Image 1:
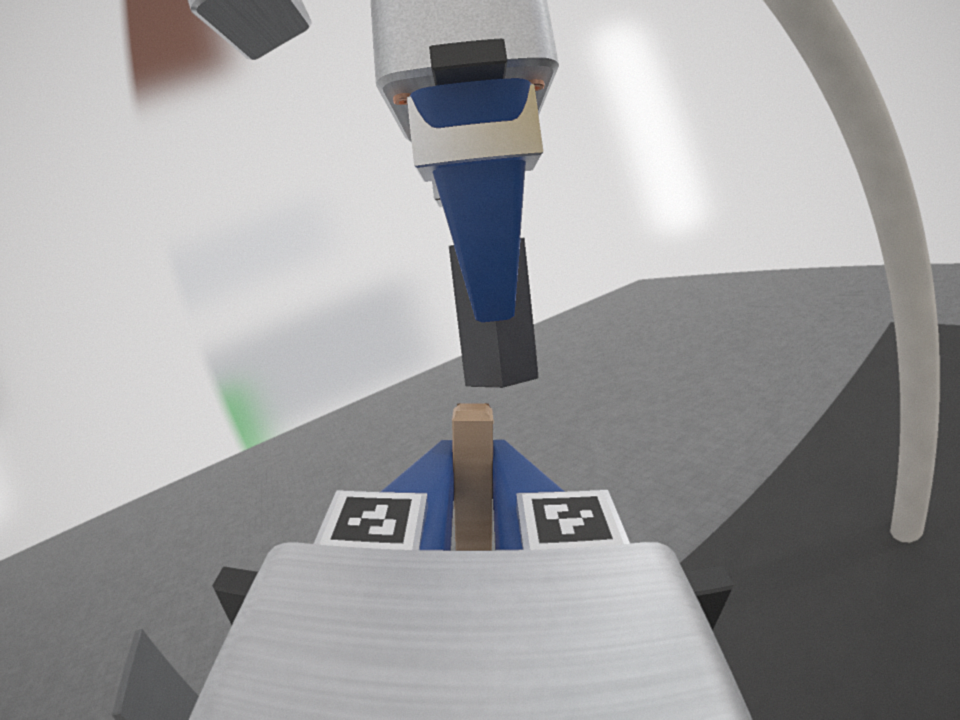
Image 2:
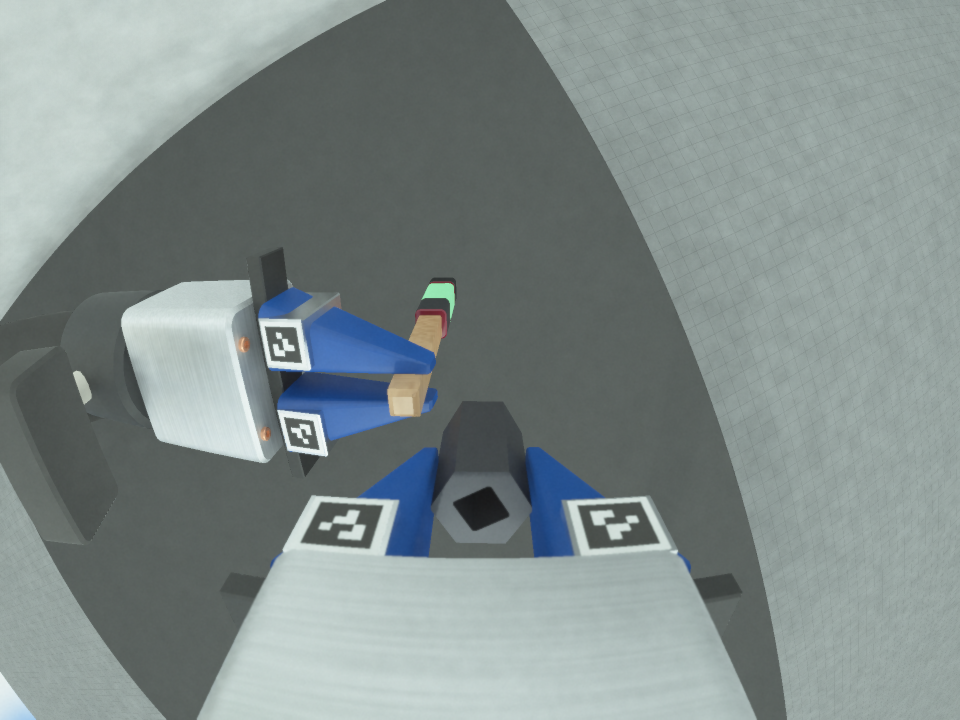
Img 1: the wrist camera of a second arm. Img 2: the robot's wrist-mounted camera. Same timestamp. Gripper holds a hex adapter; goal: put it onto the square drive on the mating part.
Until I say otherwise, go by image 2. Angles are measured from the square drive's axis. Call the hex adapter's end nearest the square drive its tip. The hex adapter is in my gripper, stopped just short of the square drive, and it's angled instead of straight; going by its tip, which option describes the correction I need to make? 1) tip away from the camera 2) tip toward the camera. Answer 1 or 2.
2
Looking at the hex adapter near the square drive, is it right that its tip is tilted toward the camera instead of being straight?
No
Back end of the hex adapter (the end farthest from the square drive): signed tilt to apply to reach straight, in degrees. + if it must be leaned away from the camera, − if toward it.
6°
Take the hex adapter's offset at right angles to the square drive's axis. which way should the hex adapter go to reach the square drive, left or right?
left
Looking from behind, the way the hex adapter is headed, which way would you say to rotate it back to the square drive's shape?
Clockwise.
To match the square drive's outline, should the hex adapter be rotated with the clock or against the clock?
with
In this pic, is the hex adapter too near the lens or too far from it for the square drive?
Too far
